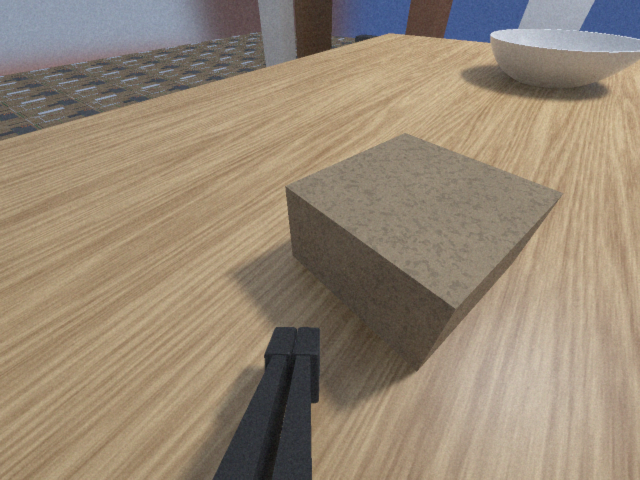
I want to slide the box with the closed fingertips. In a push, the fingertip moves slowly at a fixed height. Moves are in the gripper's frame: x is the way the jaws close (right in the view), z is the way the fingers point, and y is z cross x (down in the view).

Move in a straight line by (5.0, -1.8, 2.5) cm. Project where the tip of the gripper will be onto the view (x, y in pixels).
(411, 284)

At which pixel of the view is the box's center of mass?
(409, 228)

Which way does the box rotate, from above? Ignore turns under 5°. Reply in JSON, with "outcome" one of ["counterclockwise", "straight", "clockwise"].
{"outcome": "counterclockwise"}

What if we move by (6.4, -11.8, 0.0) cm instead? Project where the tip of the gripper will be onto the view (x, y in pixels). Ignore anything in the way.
(492, 9)

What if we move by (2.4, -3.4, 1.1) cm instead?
(359, 256)

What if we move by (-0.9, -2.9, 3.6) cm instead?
(286, 256)
